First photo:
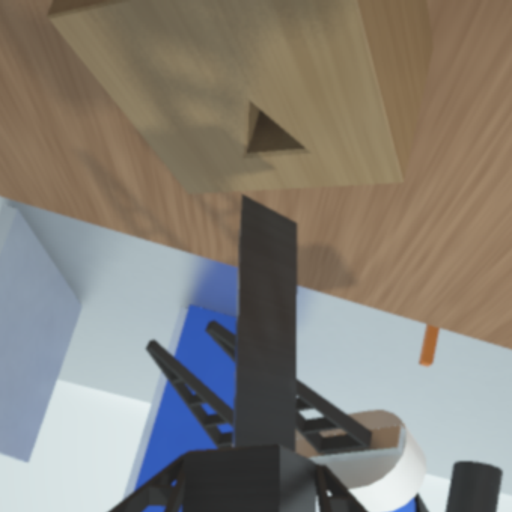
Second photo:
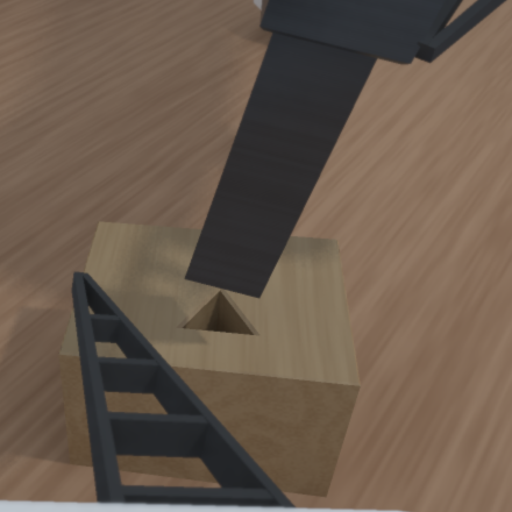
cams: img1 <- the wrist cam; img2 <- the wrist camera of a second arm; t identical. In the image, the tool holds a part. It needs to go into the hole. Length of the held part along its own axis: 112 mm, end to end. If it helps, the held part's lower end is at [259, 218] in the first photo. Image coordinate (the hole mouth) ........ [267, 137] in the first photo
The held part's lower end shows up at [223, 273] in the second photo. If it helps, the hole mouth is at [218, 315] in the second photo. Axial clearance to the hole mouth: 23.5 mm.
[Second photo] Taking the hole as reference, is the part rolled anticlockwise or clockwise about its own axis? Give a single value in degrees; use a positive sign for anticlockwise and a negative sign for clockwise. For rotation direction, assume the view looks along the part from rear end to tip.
-2

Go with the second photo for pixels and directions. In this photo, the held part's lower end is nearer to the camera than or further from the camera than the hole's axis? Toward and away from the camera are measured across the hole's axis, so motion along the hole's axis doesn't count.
Nearer

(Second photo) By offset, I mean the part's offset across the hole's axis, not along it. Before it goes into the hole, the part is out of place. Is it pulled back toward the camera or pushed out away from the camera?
Pulled back

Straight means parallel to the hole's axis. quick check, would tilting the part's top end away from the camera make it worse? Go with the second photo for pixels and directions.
no

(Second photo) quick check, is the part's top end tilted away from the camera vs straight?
no

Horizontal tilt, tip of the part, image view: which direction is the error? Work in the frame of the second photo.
Left

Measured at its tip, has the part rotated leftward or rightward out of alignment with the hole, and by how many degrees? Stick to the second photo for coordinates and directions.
Leftward, 12°
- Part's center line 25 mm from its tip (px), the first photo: [257, 289]
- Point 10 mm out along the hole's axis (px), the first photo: [259, 164]
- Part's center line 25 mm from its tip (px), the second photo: [250, 208]
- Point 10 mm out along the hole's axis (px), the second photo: [221, 291]
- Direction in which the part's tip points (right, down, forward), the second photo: [-0.16, 0.69, 0.71]
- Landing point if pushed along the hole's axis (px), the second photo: [217, 332]
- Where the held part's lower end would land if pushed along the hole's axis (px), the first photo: [276, 156]

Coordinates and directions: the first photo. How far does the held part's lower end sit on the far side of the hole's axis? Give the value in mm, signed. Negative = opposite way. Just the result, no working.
6

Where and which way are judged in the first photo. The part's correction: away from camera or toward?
Toward the camera.
